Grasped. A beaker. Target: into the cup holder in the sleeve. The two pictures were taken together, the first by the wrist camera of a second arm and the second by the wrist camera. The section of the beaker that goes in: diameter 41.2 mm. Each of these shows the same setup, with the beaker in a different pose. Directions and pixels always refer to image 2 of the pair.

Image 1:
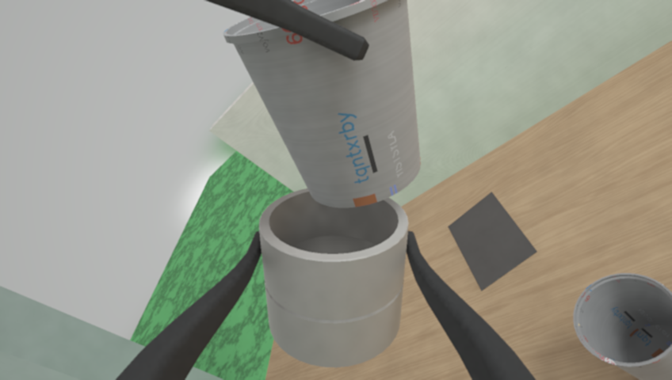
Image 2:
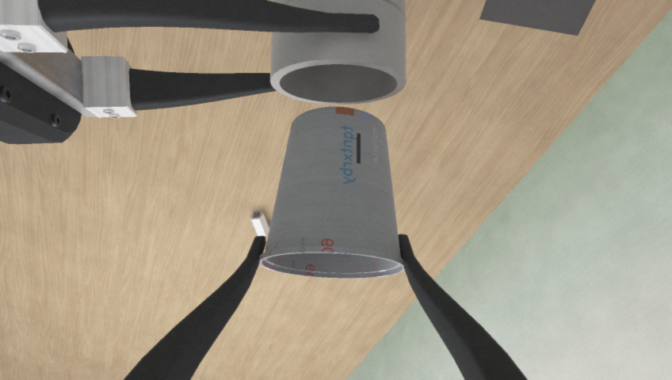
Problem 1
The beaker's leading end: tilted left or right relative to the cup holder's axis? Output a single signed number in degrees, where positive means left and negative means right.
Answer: -2
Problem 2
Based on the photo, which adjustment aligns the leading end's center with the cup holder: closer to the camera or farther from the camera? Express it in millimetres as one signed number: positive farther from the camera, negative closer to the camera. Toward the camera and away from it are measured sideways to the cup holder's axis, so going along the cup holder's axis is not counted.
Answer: -11.0
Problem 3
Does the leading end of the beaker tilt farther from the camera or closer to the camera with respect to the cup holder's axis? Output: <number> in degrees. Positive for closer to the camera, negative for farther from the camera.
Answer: -16
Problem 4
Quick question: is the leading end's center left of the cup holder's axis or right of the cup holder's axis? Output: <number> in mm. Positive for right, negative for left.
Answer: 0.0

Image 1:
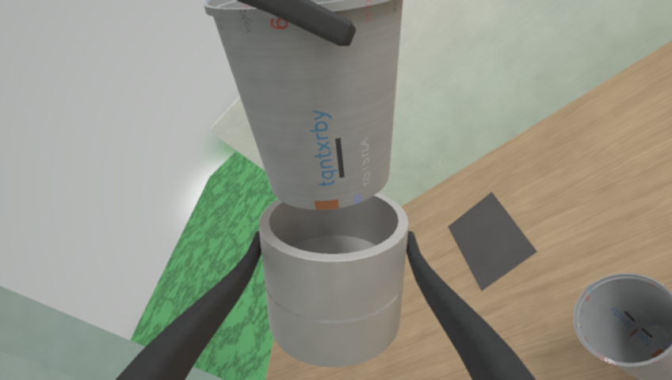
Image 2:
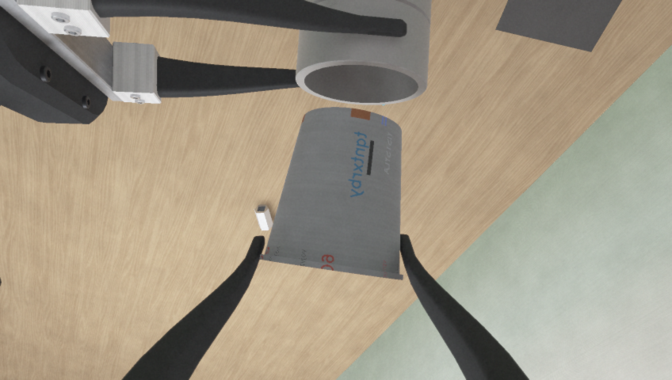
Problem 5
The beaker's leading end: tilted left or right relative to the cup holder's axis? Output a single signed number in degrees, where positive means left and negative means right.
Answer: -4
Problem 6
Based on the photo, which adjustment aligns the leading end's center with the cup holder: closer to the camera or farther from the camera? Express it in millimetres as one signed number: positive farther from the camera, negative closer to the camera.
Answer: +1.9
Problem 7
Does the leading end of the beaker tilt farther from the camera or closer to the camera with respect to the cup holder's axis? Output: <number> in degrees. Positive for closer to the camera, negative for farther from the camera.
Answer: -6
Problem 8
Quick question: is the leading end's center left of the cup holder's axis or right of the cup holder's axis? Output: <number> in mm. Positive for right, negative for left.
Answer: -2.6

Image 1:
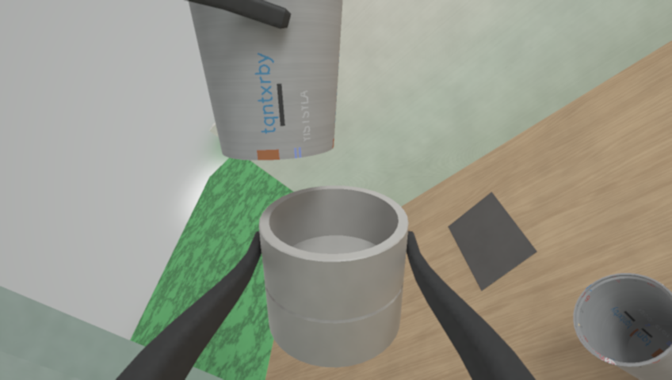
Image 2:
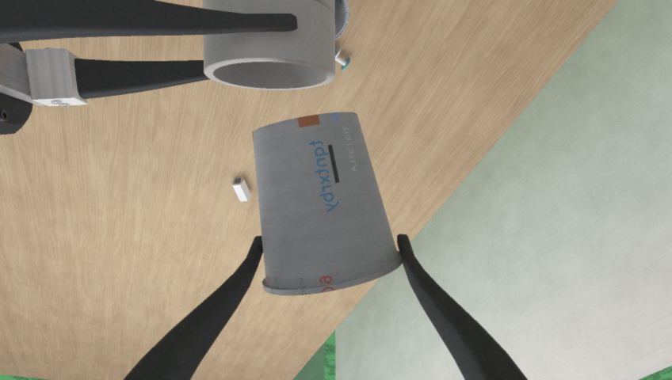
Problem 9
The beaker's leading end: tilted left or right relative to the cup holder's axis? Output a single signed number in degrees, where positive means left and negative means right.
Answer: +10
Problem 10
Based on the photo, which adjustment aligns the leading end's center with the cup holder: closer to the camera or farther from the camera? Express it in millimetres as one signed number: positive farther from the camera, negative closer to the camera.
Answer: +19.6
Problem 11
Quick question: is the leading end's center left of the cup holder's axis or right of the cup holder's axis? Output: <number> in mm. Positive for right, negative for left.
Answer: +13.5

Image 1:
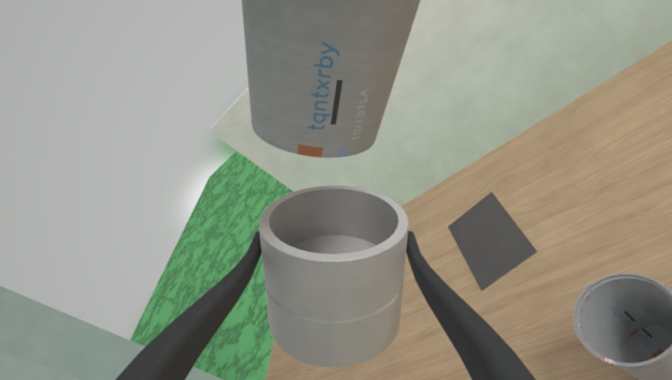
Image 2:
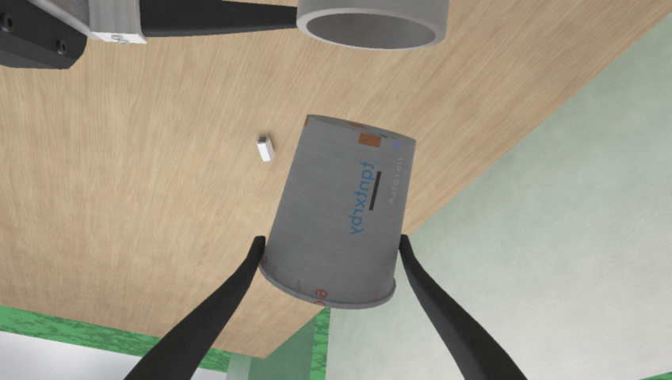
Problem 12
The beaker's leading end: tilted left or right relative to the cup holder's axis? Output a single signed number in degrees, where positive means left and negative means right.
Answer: -8
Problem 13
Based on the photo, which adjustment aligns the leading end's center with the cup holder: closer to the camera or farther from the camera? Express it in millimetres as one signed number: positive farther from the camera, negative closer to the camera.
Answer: +6.2
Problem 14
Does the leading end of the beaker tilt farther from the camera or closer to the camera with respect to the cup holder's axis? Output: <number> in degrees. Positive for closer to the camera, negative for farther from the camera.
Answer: +6
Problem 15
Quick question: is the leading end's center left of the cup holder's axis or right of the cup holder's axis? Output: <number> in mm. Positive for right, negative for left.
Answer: +0.1

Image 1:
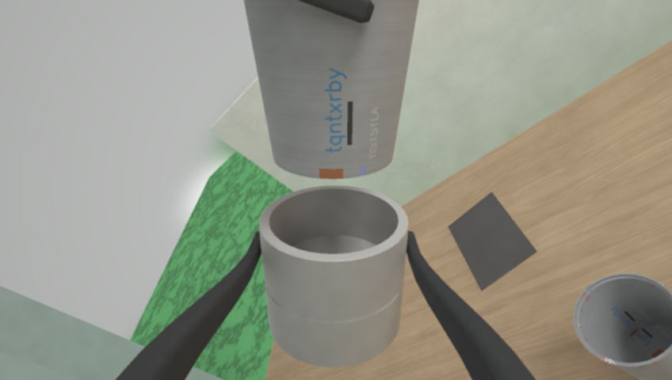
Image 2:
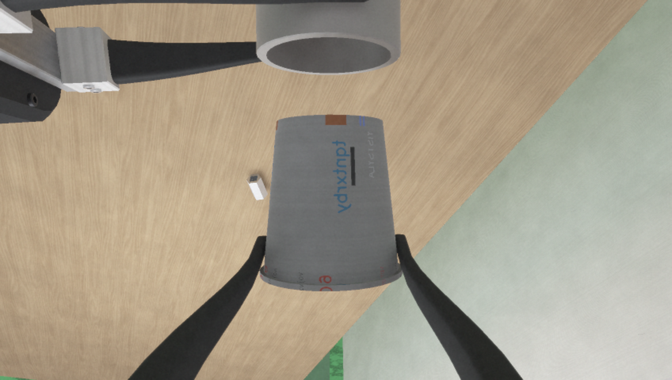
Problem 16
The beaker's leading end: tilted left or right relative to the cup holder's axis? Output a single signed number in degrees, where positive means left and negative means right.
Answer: 0
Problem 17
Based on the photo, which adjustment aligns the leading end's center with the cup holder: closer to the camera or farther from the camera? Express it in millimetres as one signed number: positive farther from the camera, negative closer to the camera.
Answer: 0.0
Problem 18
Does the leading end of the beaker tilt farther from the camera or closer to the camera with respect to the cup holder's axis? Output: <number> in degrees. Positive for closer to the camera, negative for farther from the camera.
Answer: 0
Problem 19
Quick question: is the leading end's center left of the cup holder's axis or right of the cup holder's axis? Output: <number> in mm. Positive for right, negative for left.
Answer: 0.0

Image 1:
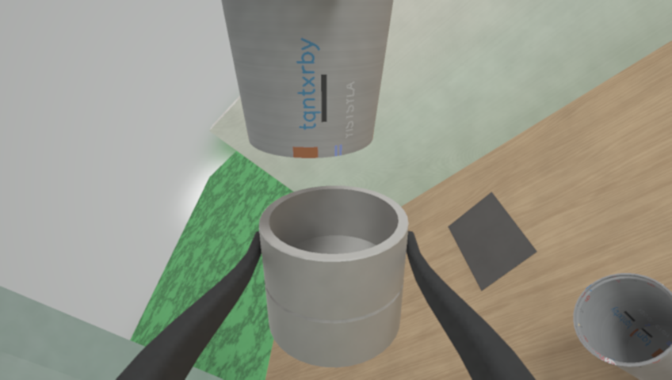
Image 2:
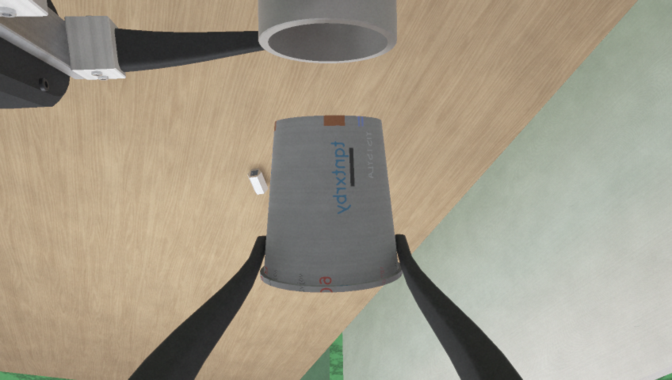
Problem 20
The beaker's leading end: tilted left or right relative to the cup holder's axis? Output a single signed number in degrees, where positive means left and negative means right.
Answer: +1
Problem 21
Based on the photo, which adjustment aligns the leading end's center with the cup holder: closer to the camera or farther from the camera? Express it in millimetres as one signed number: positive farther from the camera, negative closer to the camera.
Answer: +7.5
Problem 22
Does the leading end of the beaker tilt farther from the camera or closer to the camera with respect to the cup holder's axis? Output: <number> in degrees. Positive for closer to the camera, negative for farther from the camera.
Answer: +1
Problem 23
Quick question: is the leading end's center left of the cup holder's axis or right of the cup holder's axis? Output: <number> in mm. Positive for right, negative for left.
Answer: -0.3
